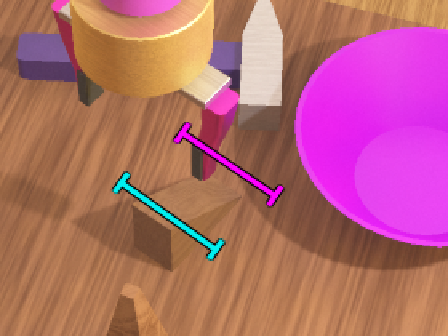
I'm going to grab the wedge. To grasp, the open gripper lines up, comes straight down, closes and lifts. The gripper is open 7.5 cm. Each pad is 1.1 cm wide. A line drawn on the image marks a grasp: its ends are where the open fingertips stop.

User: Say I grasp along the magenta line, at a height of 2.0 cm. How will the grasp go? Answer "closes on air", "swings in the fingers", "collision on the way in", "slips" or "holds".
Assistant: closes on air
